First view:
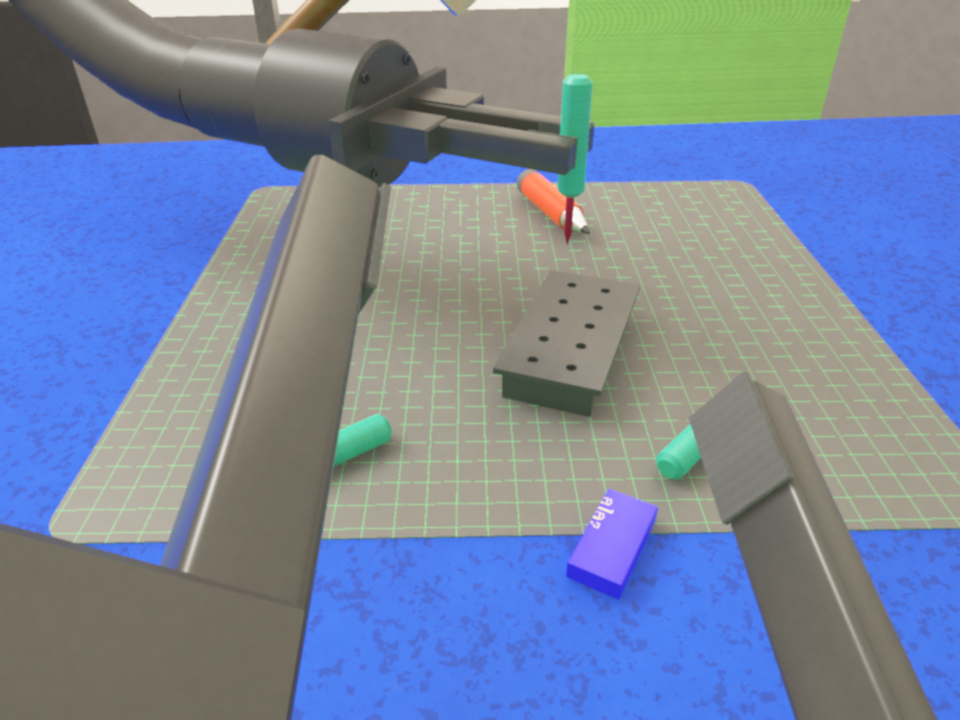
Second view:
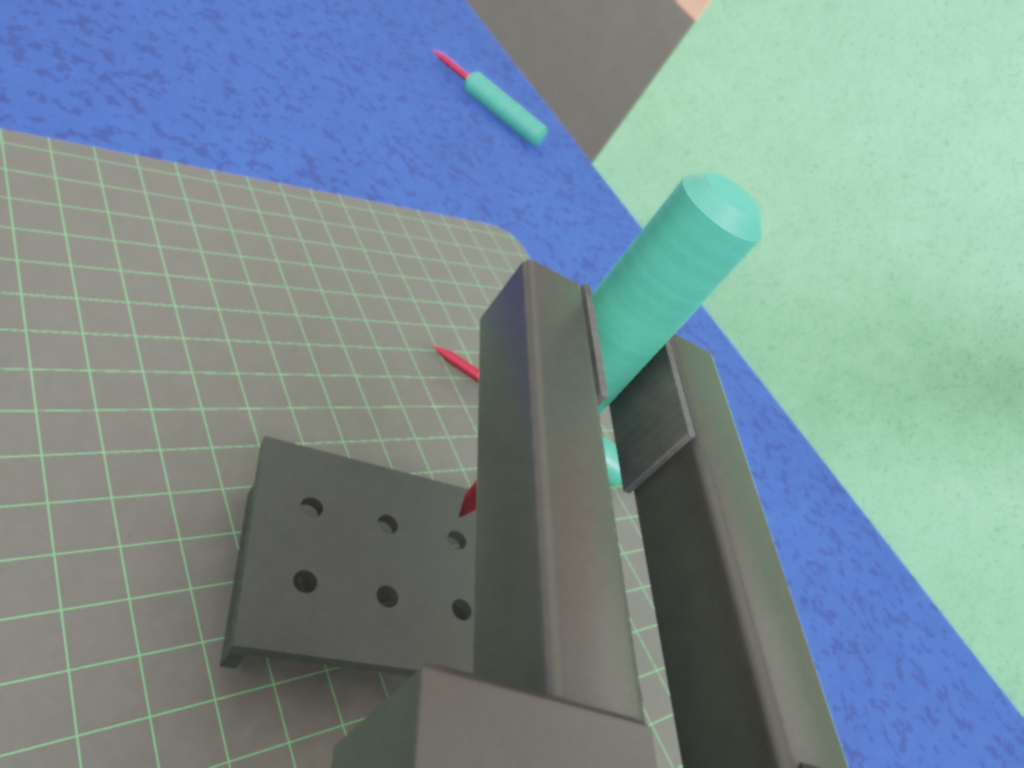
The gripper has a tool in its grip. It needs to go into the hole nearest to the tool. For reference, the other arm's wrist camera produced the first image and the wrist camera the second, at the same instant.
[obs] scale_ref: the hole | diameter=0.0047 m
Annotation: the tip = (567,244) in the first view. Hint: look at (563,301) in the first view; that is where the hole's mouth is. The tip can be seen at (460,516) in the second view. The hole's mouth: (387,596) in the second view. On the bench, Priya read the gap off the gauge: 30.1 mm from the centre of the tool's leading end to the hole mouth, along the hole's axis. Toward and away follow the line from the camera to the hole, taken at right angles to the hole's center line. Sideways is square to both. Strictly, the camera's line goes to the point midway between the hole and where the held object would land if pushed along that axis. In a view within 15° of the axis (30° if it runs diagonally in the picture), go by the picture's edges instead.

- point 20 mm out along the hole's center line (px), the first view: (565,264)
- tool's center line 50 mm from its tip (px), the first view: (574,132)
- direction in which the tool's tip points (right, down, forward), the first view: [0.01, 0.83, 0.55]
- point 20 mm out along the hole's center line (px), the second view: (433,545)
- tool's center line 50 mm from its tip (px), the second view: (625,321)
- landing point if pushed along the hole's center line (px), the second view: (387,596)
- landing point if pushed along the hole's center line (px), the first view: (563,301)
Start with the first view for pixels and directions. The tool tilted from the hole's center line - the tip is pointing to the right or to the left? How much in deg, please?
0°
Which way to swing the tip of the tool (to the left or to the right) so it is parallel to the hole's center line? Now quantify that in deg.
0°
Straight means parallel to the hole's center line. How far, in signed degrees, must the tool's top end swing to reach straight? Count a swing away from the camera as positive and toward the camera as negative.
-2°
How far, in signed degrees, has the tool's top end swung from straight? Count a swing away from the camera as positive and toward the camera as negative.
+2°
